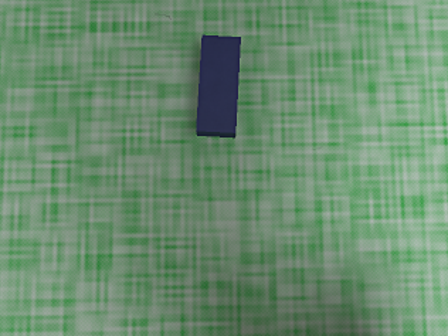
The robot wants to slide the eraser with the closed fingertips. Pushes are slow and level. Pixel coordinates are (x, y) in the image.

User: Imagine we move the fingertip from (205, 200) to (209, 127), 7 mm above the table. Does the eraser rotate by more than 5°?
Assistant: No.
